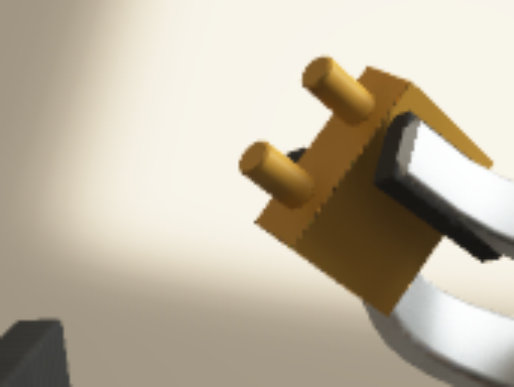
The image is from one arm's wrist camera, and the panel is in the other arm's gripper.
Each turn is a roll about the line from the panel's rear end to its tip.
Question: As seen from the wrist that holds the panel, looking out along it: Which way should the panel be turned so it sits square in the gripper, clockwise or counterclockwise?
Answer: clockwise
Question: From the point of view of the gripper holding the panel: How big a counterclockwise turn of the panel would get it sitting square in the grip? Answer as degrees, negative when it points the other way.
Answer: -30
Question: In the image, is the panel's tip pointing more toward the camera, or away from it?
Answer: toward
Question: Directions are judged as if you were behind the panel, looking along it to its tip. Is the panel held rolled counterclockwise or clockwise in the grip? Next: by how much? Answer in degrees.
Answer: counterclockwise, 30°
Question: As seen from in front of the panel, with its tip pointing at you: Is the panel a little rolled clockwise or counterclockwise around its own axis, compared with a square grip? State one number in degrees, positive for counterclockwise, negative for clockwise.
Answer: -30
